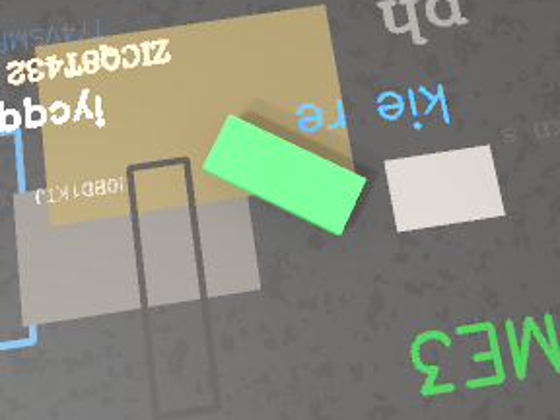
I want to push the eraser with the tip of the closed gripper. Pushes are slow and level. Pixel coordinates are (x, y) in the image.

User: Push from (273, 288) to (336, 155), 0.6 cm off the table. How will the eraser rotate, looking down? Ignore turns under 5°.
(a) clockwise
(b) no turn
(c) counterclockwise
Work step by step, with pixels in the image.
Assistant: In the image, it goes mostly up.
The center of mass is at (284, 175).
The push's line passes right of the center of mass.
Pushing up, right of the center of mass, turns it counterclockwise.
Answer: c
